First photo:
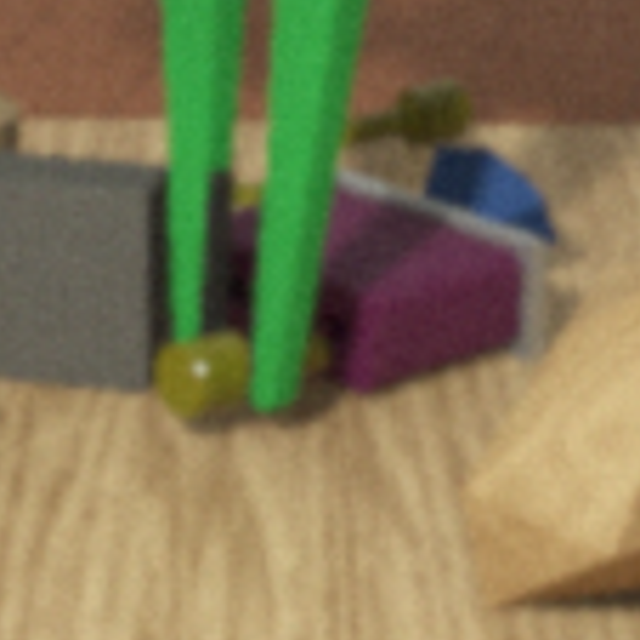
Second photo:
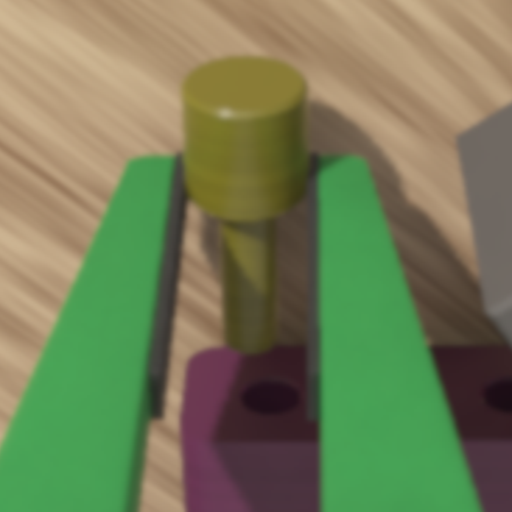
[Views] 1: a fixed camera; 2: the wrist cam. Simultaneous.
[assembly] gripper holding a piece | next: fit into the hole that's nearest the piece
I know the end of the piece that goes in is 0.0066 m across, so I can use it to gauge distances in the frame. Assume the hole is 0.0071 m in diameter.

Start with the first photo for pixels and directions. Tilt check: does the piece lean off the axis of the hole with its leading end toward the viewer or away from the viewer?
Away

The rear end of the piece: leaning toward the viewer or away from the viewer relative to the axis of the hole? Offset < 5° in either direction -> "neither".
neither

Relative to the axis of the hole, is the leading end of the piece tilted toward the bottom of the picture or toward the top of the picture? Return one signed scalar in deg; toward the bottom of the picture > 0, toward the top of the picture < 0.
4

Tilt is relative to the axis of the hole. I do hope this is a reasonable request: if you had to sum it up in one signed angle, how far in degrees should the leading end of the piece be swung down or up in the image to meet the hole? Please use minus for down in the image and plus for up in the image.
+4°

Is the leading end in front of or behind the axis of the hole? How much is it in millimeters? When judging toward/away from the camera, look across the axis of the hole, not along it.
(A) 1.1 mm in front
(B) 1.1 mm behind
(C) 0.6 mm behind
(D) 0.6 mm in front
A

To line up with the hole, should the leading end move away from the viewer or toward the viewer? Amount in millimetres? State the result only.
Away, 1.1 mm
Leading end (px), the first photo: (316, 352)
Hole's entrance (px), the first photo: (335, 329)
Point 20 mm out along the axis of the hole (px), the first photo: (256, 354)
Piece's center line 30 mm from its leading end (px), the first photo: (194, 378)
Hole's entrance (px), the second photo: (271, 395)
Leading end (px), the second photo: (250, 336)
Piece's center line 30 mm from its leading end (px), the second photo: (245, 114)
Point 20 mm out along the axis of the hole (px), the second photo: (267, 250)
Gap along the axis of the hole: 7.1 mm
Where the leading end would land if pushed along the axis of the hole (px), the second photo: (251, 385)
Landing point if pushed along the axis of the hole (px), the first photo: (344, 343)

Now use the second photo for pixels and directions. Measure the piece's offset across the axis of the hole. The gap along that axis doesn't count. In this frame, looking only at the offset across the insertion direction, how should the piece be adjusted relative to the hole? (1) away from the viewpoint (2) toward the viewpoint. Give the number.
2

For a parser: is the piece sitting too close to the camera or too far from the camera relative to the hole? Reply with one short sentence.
It is too far from the camera.
